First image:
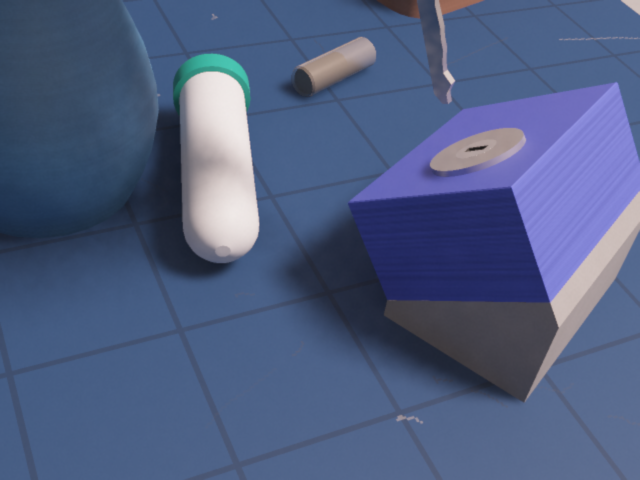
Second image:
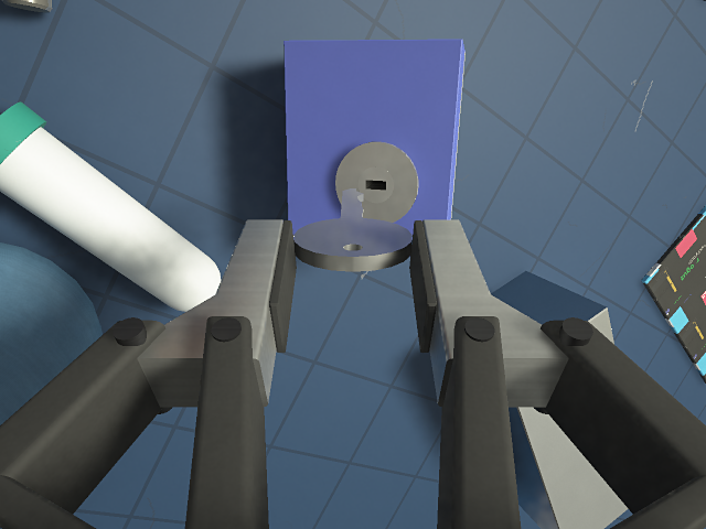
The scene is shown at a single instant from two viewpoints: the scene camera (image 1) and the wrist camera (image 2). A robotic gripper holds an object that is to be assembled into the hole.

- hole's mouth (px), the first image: (476, 148)
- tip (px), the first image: (447, 102)
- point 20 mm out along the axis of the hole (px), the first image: (453, 84)
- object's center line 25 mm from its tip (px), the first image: (432, 19)
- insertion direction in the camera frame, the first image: [0.37, 0.86, 0.34]
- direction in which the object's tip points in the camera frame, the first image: [0.23, 0.81, 0.53]
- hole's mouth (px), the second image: (375, 185)
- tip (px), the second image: (352, 192)
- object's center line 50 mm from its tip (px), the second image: (352, 248)
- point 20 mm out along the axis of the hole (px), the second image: (363, 195)
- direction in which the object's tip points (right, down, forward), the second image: [0.00, -0.38, 0.92]
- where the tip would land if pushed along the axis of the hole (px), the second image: (363, 184)
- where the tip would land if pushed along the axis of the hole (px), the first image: (464, 150)

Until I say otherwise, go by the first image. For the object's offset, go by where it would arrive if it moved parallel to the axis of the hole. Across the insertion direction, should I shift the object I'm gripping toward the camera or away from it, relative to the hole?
I should shift it toward the camera.

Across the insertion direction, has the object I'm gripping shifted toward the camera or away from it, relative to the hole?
It has shifted away from the camera.

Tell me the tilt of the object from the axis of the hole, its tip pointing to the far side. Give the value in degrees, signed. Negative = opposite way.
11.1

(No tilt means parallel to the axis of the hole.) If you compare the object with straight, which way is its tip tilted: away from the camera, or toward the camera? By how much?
Away from the camera, 11.1 degrees

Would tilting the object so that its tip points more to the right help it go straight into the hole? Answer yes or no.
yes

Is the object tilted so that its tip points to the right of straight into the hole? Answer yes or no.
no

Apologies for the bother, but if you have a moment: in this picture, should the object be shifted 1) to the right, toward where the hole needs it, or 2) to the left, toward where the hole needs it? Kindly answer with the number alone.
1

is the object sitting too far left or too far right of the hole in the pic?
too far left
